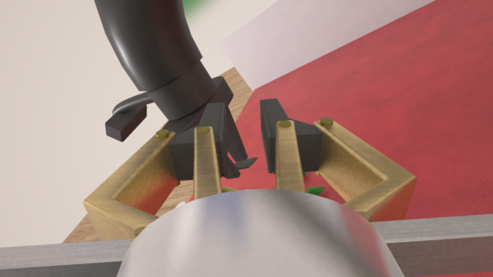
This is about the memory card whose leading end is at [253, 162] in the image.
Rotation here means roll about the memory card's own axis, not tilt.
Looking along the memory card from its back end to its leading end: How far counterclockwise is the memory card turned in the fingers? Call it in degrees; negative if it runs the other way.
17
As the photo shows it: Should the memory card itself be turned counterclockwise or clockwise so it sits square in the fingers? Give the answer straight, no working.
Counterclockwise
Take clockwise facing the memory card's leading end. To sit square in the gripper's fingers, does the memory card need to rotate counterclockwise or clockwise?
Counterclockwise
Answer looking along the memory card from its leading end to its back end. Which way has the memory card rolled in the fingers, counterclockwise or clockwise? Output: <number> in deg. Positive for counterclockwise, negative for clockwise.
-17
